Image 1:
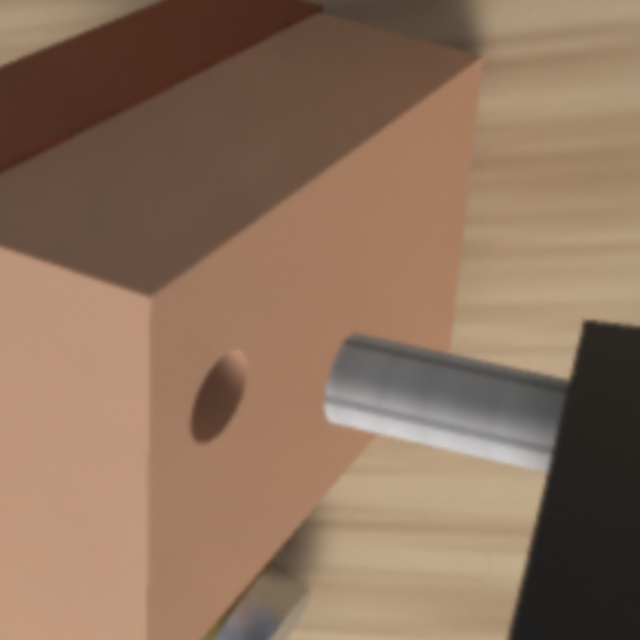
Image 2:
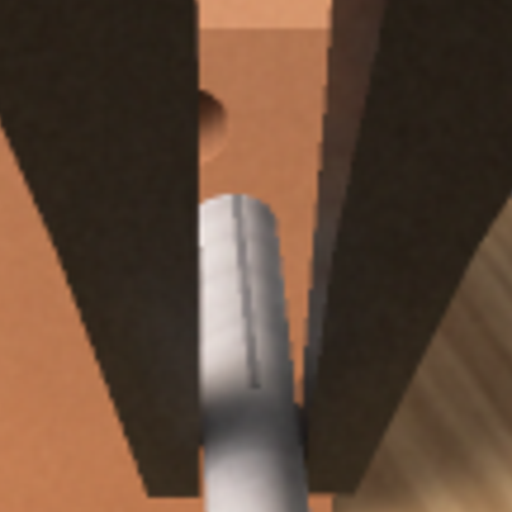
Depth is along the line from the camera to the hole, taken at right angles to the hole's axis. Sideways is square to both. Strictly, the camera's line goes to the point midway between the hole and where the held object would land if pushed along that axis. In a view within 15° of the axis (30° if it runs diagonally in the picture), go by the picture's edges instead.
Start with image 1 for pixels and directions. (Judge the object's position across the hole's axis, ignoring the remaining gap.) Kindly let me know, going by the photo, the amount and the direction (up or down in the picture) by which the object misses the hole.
Up, 5.4 mm
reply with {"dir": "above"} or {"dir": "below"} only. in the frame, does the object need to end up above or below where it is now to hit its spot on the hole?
{"dir": "below"}
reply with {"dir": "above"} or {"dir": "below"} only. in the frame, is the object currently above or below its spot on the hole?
{"dir": "above"}
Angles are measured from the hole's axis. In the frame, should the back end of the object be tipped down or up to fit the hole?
down
